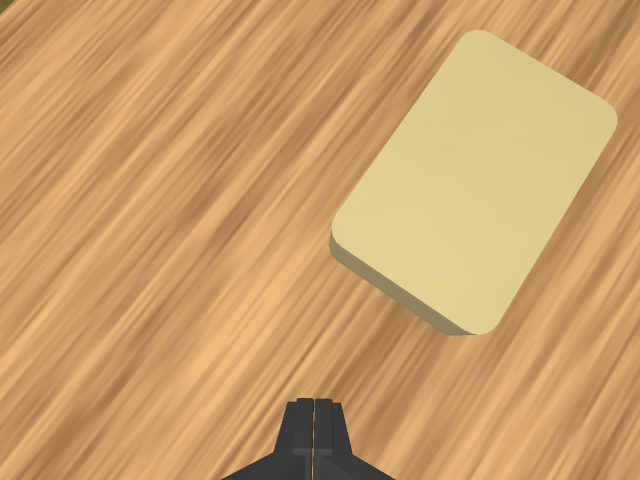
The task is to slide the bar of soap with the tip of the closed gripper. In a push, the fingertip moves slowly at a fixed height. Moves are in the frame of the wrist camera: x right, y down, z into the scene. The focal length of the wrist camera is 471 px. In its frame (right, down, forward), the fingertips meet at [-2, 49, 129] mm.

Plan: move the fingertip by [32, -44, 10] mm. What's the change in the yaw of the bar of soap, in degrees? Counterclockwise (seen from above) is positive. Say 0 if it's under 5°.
0
